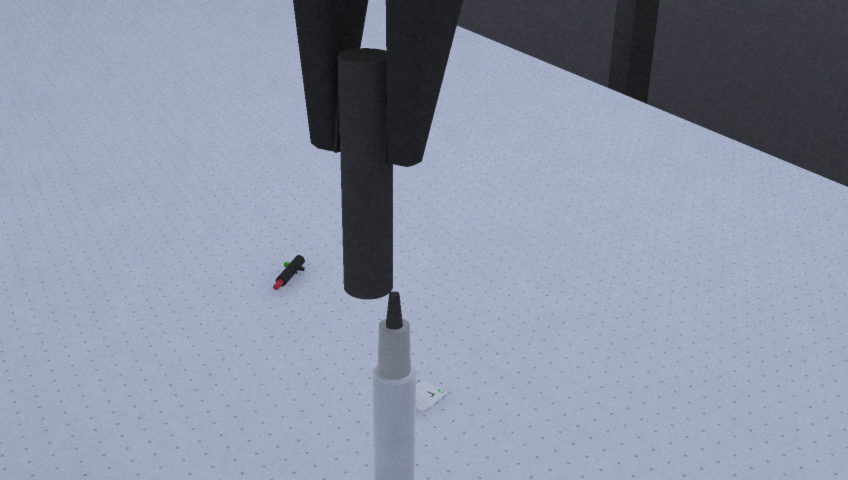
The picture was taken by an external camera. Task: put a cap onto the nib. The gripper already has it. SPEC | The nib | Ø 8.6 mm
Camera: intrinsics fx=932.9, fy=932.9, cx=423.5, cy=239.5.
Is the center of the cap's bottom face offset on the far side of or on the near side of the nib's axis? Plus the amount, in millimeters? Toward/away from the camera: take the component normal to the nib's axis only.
near side, 11.9 mm

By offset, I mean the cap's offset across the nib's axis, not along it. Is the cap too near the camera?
Yes
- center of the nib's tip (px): (394, 293)
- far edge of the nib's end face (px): (394, 291)
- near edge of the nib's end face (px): (394, 296)
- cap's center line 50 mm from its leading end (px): (365, 75)
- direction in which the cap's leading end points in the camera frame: [-0.01, 0.90, 0.44]
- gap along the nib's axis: 8.2 mm
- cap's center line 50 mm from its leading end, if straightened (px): (365, 75)
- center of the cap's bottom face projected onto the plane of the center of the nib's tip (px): (368, 318)
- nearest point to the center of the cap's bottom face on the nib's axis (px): (394, 264)
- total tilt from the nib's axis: 0°
